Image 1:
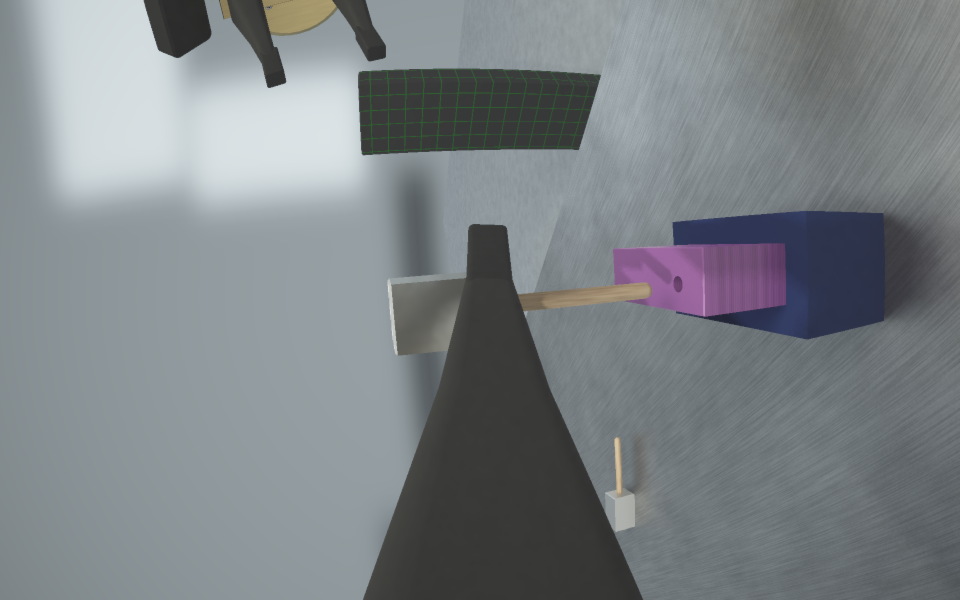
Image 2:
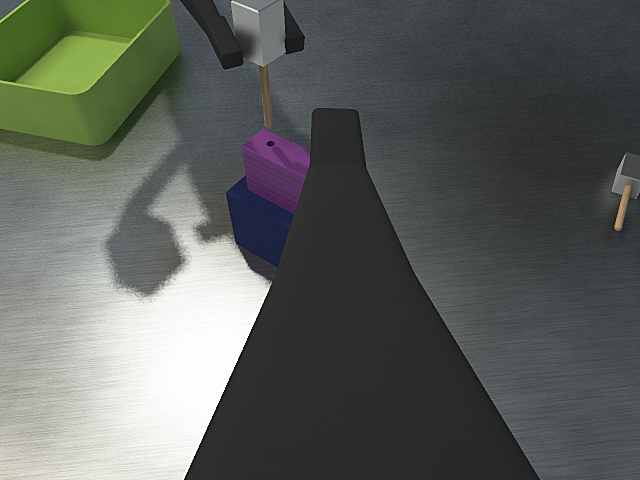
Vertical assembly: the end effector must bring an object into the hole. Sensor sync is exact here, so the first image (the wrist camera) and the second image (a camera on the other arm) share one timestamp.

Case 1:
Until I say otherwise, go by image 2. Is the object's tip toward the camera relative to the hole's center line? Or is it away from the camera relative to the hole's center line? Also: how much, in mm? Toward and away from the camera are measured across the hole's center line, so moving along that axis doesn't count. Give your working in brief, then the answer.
Image 2: tip at (269, 128), hole at (270, 143)
Image 1: tip at (651, 289), hole at (677, 284)
Let g be the gap along the axis, d the offset away from image 2's camera, and s the offset to the right in image 2
s ≈ 0.1 mm
In image 2 it looks 7.5 mm out along the axis: 0.77 g + 0.63 d = 7.5
In image 1 it looks 7.1 mm out along the axis: 0.82 g - 0.34 d + 0.46 s = 7.1
Solving: g = 9.0 mm, d = 0.9 mm
So: away, 0.9 mm
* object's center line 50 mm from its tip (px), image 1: (455, 309)
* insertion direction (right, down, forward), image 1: [0.98, -0.08, 0.20]
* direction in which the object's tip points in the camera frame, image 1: [0.98, -0.09, 0.20]
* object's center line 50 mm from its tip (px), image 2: (260, 32)
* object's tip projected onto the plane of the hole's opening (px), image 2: (270, 142)
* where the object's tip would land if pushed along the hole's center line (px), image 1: (679, 287)
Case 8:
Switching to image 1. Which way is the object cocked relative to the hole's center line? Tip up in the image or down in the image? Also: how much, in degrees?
0°
